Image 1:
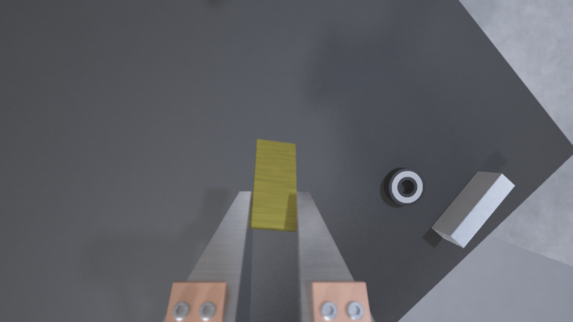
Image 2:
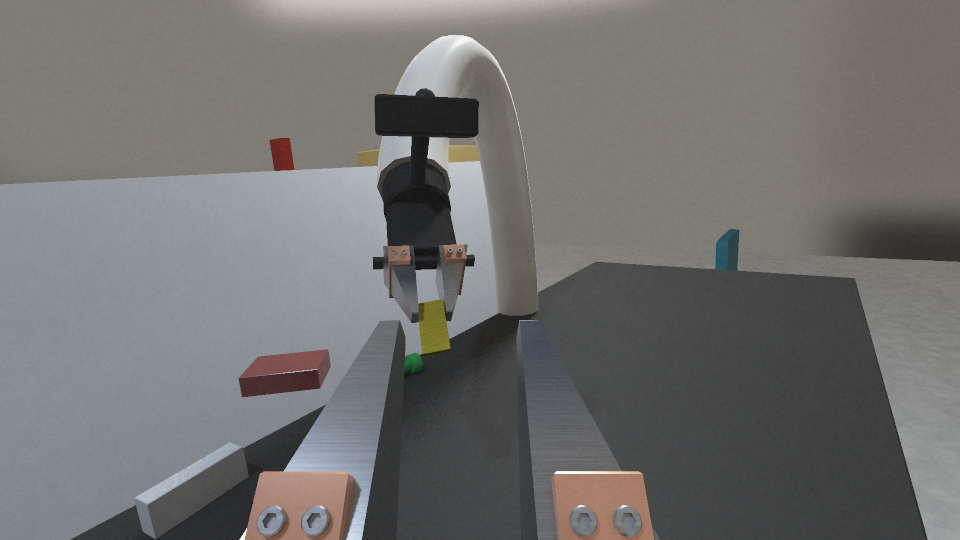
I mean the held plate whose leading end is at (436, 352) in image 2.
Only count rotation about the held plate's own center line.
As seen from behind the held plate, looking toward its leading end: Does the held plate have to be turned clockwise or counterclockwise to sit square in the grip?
Counterclockwise

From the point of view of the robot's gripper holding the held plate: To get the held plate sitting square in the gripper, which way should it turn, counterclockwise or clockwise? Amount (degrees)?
Counterclockwise, 12.4 degrees
